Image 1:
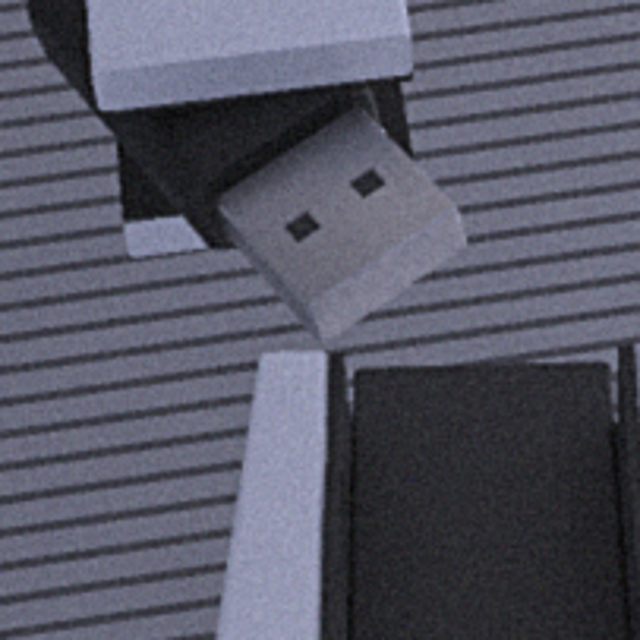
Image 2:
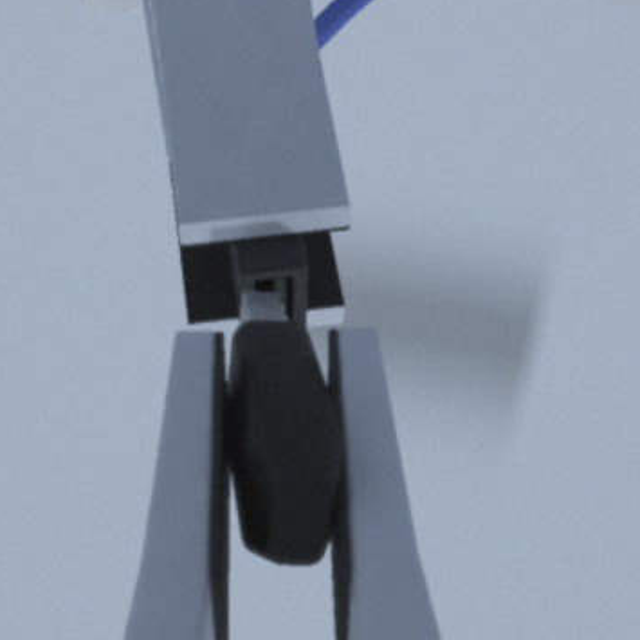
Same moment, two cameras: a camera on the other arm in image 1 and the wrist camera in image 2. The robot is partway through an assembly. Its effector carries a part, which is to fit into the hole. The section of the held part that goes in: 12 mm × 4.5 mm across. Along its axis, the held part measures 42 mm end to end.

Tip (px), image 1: [390, 277]
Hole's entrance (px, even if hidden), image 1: [482, 403]
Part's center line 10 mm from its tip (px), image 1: [307, 187]
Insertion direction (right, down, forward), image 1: [0.02, 0.68, -0.73]
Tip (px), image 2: [256, 337]
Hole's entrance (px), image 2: [274, 306]
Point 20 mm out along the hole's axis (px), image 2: [297, 447]
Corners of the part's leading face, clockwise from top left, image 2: [242, 289], [280, 292], [269, 384], [232, 382]
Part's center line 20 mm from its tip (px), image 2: [274, 413]
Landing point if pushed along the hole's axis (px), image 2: [247, 283]
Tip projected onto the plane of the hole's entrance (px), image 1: [389, 373]
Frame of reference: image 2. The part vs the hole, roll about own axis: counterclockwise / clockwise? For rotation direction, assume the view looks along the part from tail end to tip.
Clockwise
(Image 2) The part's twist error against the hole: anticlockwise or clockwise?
The twist error is clockwise.
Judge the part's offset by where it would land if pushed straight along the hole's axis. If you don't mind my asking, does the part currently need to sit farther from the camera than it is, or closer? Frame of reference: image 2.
farther
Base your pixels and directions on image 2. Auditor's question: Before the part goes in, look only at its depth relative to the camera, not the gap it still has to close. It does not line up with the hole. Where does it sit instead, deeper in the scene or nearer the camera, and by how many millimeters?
Nearer the camera, 6 mm
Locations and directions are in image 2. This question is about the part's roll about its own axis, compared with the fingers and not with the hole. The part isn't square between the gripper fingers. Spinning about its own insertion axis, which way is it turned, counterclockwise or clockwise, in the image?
clockwise
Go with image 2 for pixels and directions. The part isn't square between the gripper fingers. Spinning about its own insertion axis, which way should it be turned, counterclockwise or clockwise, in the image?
counterclockwise
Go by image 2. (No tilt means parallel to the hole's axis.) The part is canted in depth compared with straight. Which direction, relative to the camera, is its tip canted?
Away from the camera
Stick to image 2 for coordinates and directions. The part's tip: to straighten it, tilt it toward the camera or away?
Toward, by 34°.
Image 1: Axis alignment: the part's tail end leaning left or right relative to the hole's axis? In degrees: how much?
34° left
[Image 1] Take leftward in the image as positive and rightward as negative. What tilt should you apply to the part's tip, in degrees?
34°
